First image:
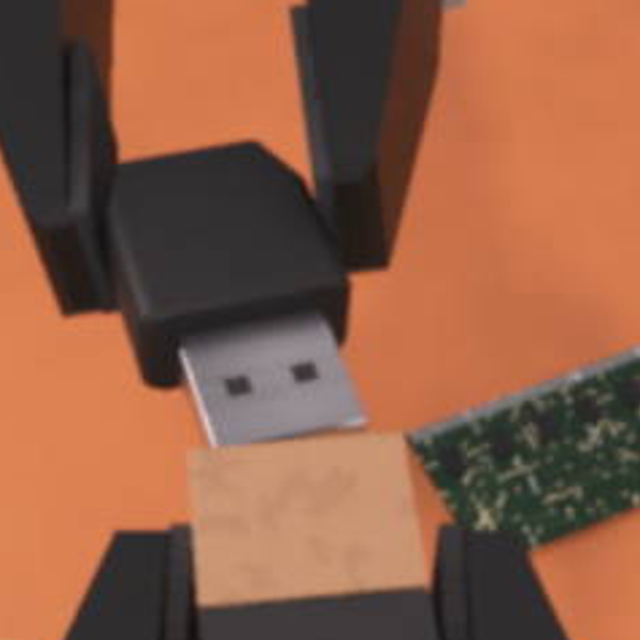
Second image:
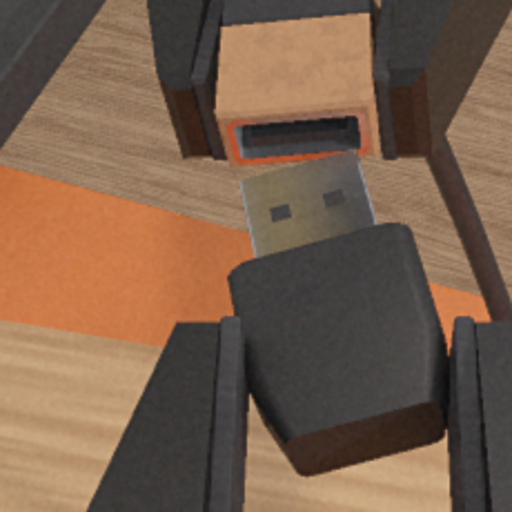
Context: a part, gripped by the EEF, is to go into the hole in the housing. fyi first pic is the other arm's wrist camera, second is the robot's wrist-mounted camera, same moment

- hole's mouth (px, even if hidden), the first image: x=294, y=468
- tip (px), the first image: x=292, y=454
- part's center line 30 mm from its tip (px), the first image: x=190, y=187
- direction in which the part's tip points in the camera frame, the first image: [0.30, 0.78, -0.55]
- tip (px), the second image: x=300, y=177
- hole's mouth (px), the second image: x=298, y=137
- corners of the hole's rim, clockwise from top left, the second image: x=232, y=125, x=357, y=114, x=362, y=149, x=241, y=159
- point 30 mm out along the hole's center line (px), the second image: x=292, y=393
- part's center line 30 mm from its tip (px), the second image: x=365, y=432
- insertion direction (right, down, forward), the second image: [0.00, -0.80, 0.61]
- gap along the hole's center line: 3.0 mm
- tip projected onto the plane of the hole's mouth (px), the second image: x=301, y=155
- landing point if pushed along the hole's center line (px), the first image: x=296, y=487
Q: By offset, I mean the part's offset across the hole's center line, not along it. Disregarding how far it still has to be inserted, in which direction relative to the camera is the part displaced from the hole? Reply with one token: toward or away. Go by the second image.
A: away
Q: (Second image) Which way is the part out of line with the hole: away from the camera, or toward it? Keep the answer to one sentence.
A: It is out of line away from the camera.
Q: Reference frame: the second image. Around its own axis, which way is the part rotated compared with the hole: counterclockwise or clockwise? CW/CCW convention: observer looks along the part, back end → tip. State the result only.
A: counterclockwise
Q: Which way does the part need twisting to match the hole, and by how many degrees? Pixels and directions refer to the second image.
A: Clockwise, 3°
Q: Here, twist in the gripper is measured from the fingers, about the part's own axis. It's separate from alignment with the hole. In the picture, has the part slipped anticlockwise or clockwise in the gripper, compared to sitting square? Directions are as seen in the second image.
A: anticlockwise
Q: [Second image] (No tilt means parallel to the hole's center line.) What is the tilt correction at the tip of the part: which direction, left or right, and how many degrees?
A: Right, 11°
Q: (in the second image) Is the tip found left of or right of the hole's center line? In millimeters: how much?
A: right, 0.3 mm
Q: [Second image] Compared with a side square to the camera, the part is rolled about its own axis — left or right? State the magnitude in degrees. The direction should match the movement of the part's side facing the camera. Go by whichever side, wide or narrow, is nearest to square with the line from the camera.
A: left, 2°
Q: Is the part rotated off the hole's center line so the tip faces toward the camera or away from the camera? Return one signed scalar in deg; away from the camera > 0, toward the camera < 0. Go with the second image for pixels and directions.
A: 1
